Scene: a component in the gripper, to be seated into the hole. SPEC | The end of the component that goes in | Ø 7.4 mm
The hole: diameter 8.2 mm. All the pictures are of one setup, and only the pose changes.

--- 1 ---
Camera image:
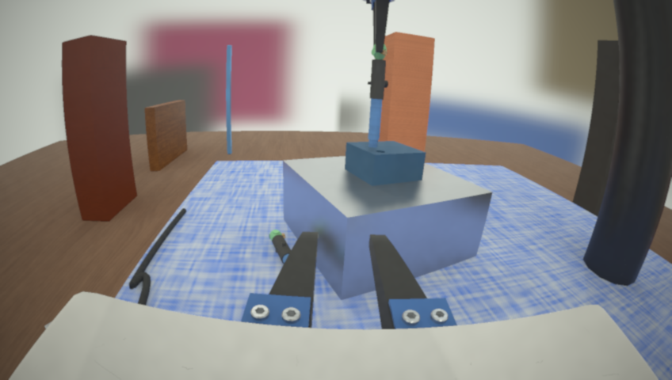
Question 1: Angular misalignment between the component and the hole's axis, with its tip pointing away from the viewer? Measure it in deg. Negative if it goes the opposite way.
-2

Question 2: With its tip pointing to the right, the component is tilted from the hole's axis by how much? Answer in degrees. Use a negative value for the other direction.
0
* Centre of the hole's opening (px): (380,151)
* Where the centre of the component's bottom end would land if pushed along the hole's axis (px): (372,150)

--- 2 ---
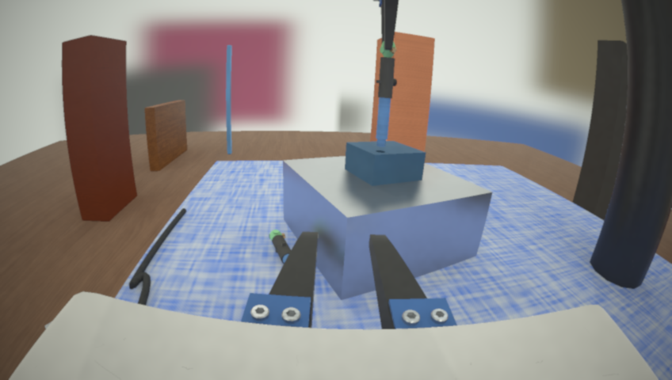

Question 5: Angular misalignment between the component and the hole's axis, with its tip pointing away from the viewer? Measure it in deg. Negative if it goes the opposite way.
0

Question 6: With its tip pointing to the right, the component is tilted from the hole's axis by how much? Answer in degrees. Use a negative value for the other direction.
0
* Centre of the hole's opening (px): (380,151)
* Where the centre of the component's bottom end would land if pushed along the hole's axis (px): (380,151)

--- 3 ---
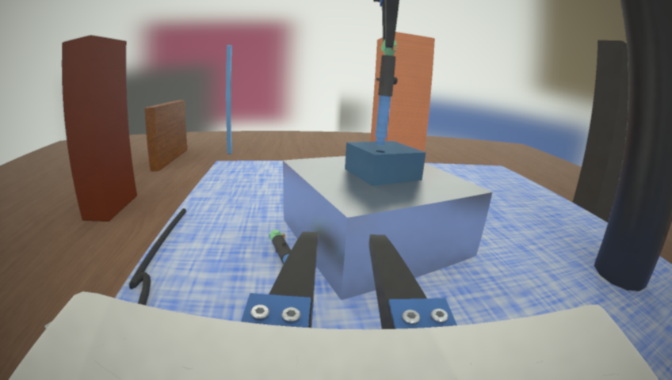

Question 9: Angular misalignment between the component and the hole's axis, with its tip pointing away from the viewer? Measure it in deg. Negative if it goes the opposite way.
0

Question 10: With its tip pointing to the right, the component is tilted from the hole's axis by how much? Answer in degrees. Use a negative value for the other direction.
-1
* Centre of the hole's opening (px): (380,151)
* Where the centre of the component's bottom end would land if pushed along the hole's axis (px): (379,151)

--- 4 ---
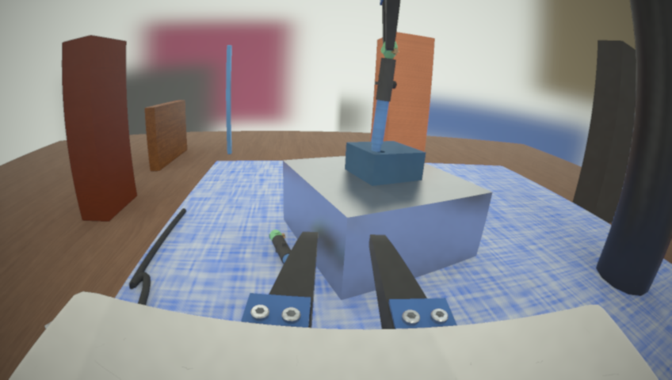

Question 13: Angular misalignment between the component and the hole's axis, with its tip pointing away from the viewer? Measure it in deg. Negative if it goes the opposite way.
1

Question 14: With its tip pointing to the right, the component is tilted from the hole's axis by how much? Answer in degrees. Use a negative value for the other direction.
-4
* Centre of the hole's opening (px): (380,151)
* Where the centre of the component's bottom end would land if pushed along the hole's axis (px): (375,154)

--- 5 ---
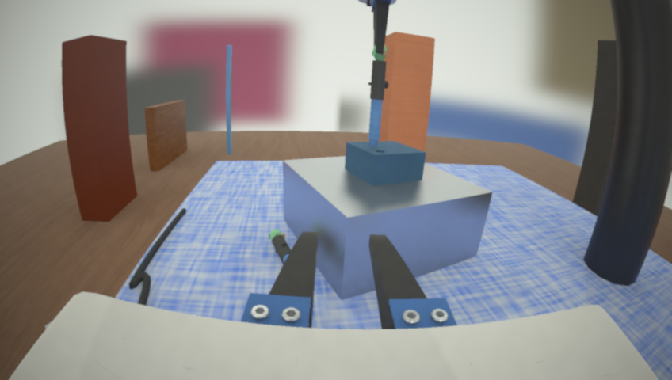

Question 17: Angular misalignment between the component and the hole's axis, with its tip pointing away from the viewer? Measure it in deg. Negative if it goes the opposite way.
-1

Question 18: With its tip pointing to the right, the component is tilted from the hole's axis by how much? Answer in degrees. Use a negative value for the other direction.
0
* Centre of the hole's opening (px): (380,151)
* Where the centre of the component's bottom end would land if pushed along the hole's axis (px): (373,148)

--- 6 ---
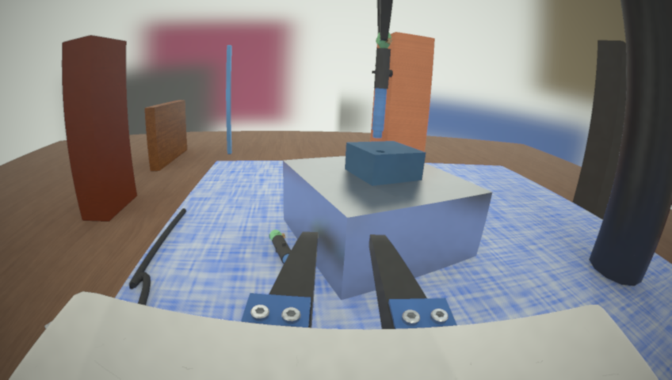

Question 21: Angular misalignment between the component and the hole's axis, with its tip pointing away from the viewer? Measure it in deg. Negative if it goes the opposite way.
0

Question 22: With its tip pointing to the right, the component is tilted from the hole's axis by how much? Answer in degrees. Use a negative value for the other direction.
0
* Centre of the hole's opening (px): (380,151)
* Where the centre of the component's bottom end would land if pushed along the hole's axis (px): (376,151)

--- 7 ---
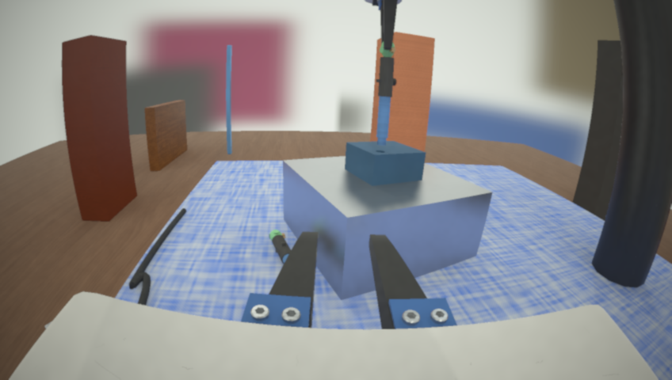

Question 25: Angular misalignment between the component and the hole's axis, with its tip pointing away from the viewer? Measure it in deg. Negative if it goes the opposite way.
-3

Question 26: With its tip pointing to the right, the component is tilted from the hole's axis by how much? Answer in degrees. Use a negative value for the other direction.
1
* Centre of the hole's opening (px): (380,151)
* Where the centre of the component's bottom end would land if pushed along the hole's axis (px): (380,150)

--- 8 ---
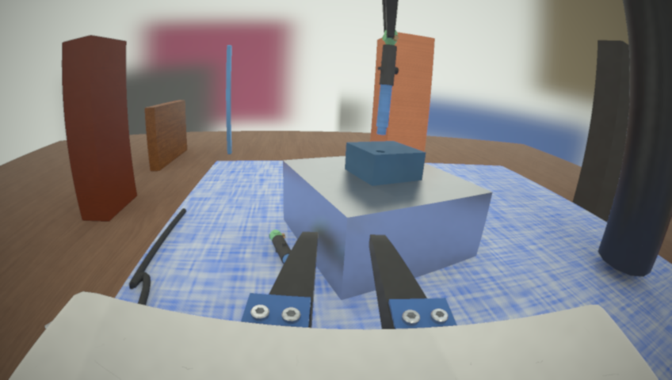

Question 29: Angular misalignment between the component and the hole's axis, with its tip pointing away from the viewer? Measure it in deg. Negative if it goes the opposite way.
-3

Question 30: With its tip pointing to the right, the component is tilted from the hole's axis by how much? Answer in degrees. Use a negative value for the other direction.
-1
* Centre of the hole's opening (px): (380,151)
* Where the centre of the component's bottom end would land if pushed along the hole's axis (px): (379,152)
